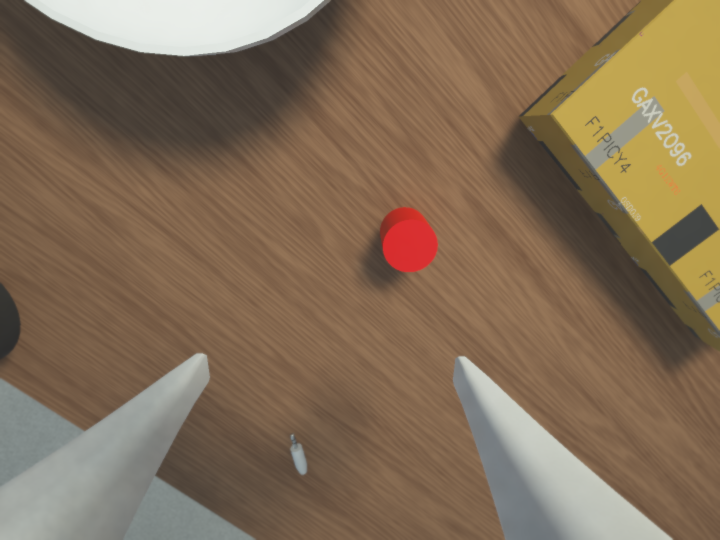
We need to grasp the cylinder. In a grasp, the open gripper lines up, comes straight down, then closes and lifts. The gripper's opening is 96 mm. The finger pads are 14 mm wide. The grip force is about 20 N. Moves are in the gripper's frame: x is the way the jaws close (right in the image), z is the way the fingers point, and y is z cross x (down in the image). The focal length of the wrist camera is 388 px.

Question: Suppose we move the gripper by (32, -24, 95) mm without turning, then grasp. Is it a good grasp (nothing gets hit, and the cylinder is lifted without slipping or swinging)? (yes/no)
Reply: yes

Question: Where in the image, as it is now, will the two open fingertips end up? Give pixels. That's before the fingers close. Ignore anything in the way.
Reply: (315, 240) and (475, 242)

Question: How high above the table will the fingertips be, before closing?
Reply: 22 mm

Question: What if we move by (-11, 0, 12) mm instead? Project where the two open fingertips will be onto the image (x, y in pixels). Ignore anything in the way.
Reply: (192, 349) and (421, 352)

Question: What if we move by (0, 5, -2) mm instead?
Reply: (208, 380) and (453, 383)
